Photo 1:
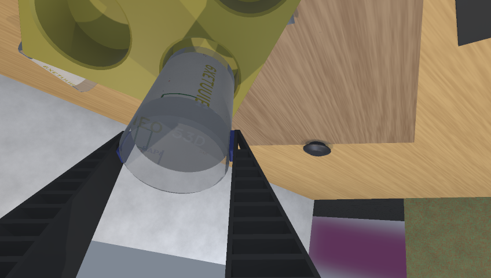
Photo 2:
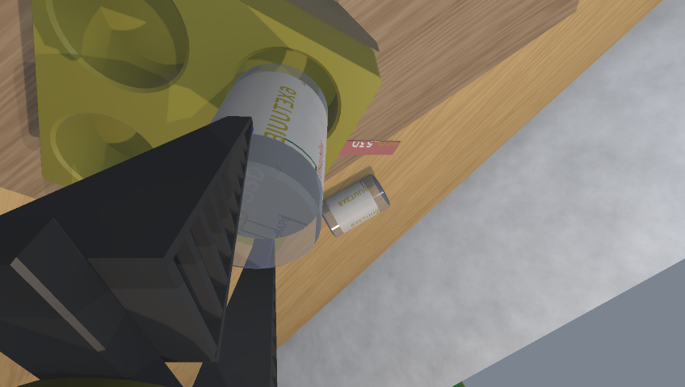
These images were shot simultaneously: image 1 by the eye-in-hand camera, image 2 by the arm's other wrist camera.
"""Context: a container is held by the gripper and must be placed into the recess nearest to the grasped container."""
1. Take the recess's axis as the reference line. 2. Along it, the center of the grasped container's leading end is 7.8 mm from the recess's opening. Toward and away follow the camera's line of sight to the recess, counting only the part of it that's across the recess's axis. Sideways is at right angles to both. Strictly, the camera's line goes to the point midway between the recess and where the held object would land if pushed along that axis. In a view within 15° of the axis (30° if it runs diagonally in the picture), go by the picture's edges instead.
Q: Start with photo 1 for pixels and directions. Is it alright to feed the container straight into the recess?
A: Yes. It's lined up and straight, so slide it straight in.
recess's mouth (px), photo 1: (200, 77)
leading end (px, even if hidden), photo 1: (200, 80)
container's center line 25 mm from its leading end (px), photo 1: (195, 96)
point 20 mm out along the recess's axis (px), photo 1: (197, 89)
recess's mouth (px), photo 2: (284, 106)
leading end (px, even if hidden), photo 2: (279, 110)
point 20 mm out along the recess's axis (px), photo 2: (279, 122)
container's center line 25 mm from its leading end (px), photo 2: (273, 132)
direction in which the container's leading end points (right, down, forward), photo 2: [0.00, -0.65, 0.76]
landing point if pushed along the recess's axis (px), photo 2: (281, 104)
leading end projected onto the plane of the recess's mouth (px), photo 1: (201, 76)
